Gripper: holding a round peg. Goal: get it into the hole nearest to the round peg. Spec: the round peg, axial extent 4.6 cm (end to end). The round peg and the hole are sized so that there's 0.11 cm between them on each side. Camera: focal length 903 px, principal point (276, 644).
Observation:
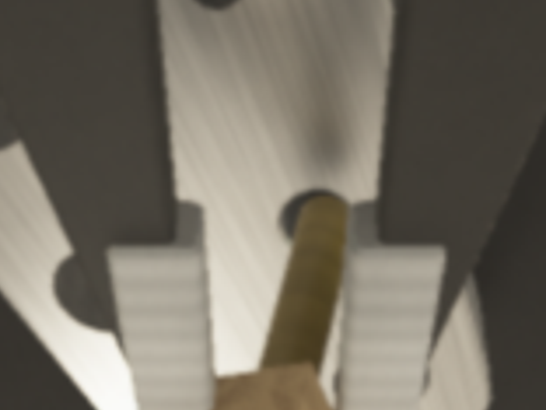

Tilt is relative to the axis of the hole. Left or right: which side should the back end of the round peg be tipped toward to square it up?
Right
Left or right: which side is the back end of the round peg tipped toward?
Left
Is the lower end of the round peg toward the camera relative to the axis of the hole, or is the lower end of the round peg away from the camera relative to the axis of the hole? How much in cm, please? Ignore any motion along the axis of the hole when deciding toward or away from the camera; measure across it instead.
toward, 0.48 cm
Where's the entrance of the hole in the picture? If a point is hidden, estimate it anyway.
(316, 223)
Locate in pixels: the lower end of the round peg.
(328, 222)
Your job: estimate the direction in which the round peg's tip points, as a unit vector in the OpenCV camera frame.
[0.20, -0.88, 0.43]
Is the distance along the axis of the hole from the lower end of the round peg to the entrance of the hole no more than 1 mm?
no
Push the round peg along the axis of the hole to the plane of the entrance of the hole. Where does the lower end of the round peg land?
(326, 190)
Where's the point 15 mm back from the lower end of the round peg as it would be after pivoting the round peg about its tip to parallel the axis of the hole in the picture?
(331, 308)
